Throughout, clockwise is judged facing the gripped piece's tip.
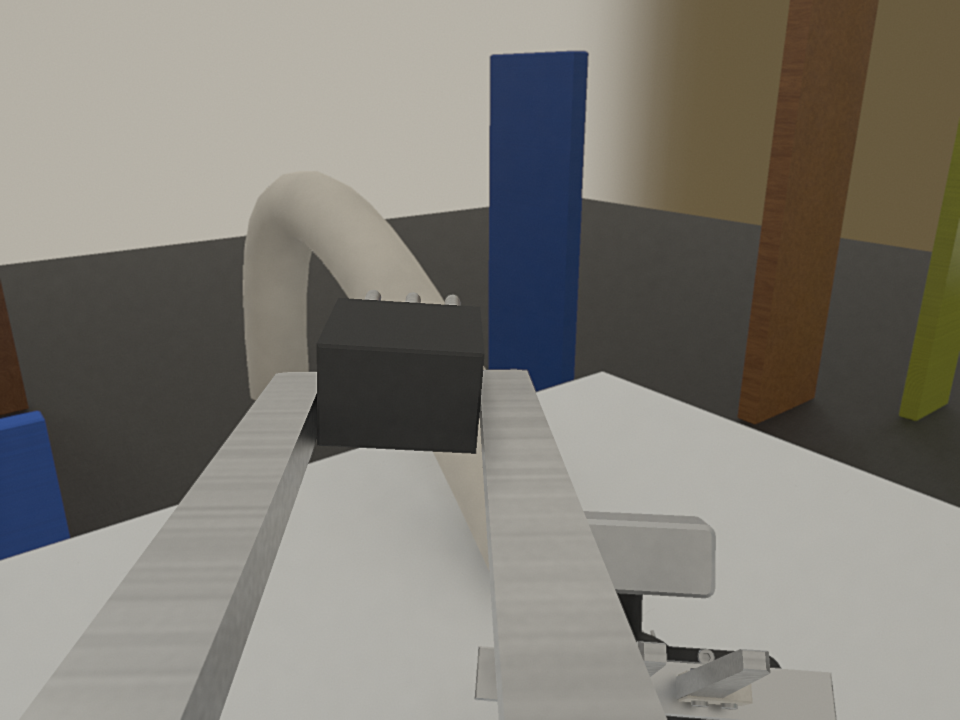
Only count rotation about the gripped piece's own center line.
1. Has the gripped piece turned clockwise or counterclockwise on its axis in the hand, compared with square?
counterclockwise

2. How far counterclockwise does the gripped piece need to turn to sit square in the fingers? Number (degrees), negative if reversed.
-4
